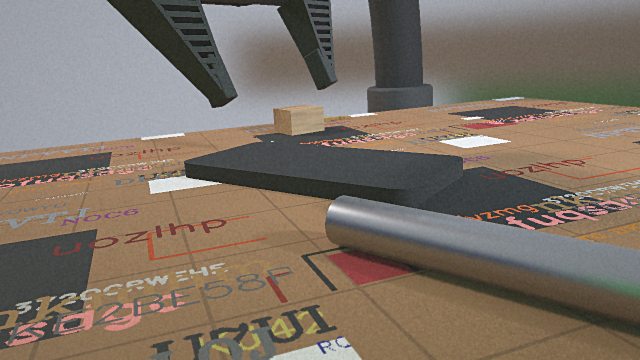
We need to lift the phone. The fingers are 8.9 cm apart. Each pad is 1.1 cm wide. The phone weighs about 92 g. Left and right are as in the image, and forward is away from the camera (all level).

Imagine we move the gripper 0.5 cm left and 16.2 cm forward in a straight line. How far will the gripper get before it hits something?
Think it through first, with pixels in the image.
Path of the gripper's tip: [283, 92] to [290, 78]
Height above the table: 4.9 cm to 4.9 cm
Nothing is in the way.
Answer: All the way
